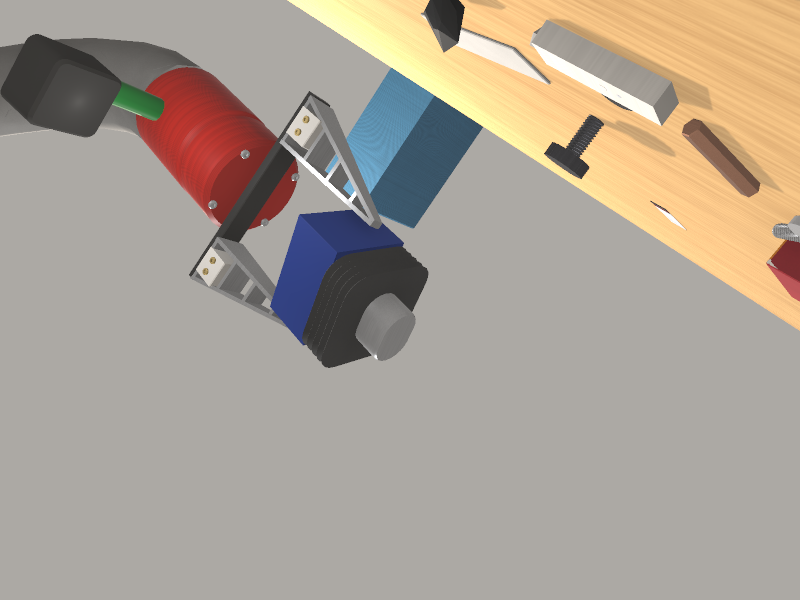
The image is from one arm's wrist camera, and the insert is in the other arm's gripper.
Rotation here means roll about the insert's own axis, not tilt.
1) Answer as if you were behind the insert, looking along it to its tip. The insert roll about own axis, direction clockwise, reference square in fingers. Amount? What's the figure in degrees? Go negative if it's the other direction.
22
